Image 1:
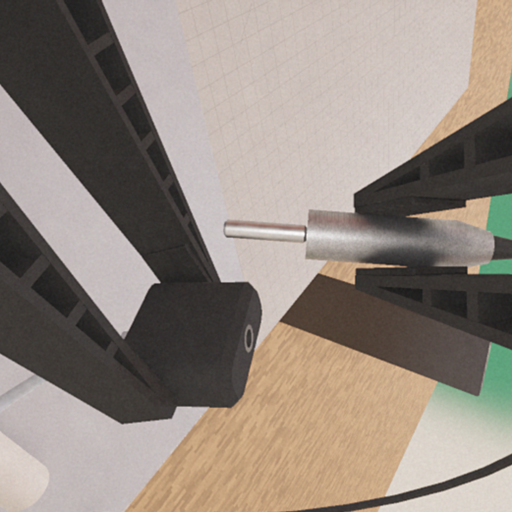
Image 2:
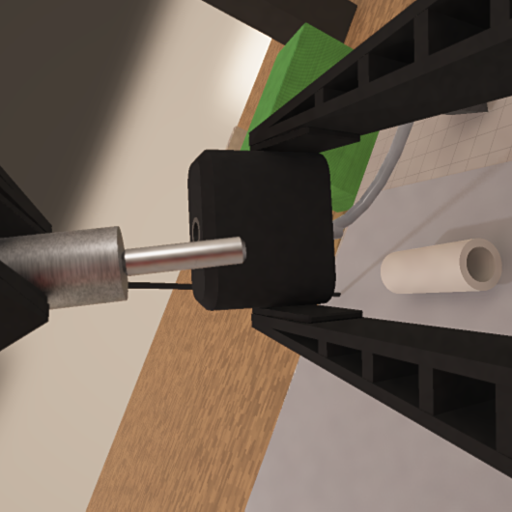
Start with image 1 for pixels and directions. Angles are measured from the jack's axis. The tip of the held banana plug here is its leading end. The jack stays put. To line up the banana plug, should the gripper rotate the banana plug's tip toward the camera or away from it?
Rotate the tip 11° away from the camera.
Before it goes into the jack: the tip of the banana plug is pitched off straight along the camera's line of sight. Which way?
Toward the lens
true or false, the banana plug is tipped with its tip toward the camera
true
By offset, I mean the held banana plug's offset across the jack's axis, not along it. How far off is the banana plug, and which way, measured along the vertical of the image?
25.8 mm toward the top
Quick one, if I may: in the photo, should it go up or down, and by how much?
Down, 25.8 mm
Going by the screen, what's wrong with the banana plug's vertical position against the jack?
It's high
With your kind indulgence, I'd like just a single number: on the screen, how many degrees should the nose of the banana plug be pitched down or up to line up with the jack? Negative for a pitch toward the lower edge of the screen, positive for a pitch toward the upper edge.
-5°
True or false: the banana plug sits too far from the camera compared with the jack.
False
